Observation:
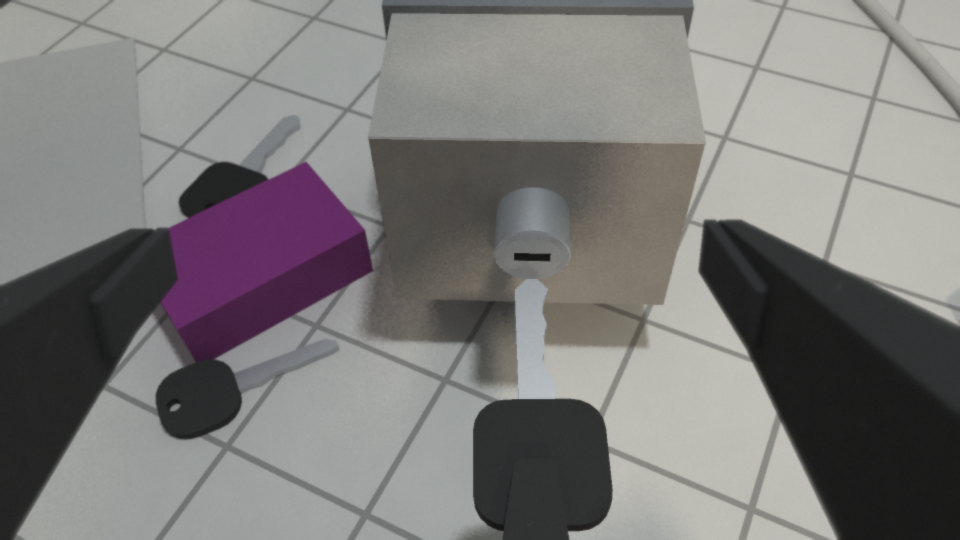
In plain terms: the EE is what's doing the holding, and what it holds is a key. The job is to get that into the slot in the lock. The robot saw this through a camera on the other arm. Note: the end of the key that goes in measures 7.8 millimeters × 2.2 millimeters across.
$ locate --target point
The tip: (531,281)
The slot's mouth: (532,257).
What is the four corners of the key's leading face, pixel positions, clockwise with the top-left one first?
(526,278), (536,278), (536,284), (526,284)

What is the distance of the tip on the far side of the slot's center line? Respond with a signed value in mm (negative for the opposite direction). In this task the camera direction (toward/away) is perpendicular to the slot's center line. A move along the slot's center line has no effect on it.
0

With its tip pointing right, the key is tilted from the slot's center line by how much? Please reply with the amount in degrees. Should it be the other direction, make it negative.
-3

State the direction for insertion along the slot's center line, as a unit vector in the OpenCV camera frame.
[0.05, -0.78, 0.62]

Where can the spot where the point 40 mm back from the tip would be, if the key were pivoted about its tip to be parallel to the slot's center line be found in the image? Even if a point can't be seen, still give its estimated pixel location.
(530,443)

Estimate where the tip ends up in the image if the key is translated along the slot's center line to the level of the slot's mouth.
(531,257)

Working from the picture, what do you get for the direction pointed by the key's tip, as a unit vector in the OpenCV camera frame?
[0.00, -0.78, 0.63]
